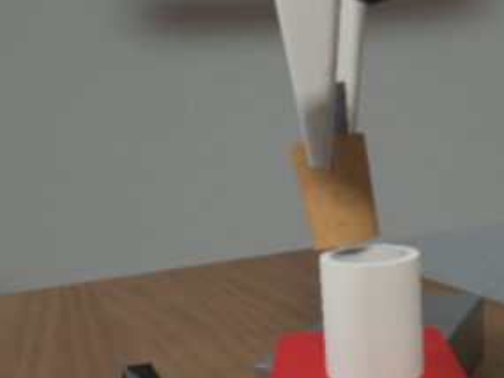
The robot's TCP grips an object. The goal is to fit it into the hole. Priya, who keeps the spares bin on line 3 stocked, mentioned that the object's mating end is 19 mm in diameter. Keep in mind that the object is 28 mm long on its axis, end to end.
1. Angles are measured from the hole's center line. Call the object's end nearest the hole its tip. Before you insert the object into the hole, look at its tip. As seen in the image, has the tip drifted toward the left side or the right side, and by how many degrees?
The right side, 8 degrees

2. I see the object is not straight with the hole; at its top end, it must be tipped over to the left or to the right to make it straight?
It must be tipped to the right.

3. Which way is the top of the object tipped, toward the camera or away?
away

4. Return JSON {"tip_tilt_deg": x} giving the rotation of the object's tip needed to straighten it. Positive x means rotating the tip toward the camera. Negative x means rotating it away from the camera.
{"tip_tilt_deg": -7}

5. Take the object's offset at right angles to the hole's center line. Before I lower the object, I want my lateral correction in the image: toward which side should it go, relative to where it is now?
The right.

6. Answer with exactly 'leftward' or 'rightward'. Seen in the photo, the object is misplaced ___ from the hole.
leftward

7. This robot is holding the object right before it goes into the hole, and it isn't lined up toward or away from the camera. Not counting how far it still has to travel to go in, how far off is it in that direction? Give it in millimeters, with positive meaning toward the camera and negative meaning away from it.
-8 mm

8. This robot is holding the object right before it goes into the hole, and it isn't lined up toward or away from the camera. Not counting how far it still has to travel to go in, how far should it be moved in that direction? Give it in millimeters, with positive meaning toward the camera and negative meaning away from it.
+8 mm

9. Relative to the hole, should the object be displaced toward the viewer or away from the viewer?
Toward the viewer
